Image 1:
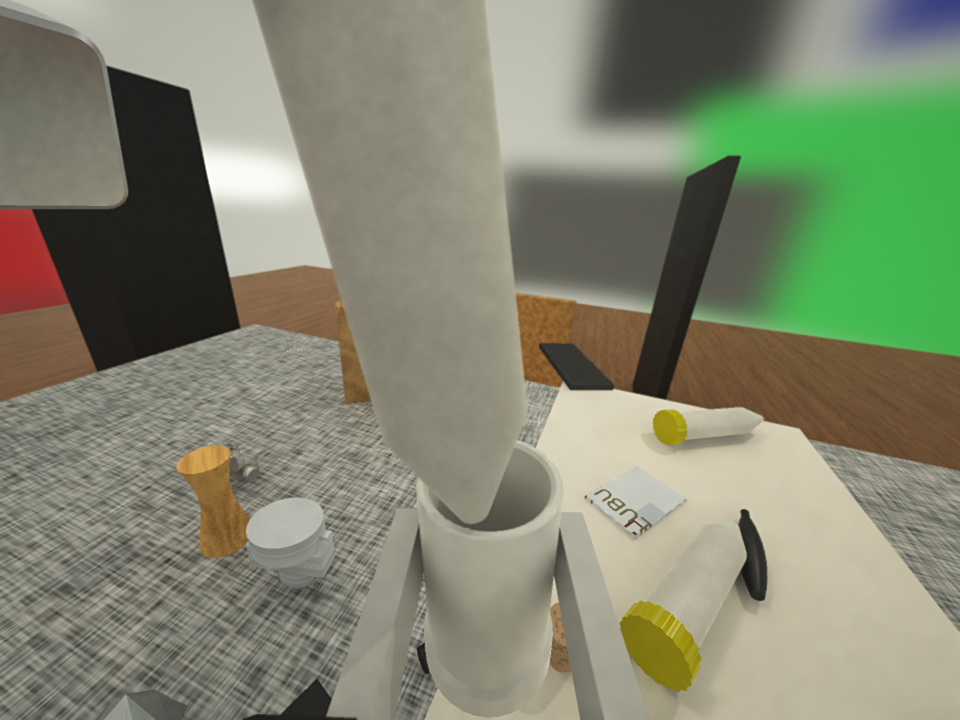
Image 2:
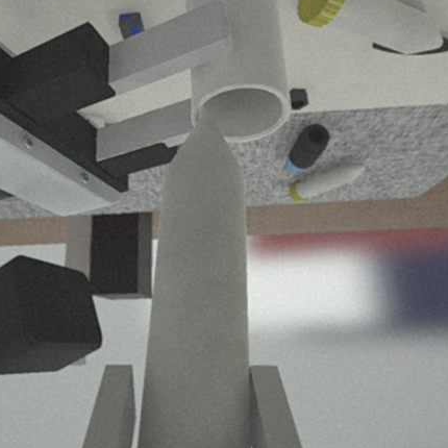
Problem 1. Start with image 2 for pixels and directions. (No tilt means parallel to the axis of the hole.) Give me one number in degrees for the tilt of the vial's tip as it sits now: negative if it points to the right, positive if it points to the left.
-3°
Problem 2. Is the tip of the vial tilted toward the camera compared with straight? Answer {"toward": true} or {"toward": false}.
{"toward": false}
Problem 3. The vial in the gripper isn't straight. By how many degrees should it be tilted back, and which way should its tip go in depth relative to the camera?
7°, tip toward the camera
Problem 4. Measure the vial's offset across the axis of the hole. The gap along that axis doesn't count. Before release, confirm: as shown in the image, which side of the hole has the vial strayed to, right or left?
Left
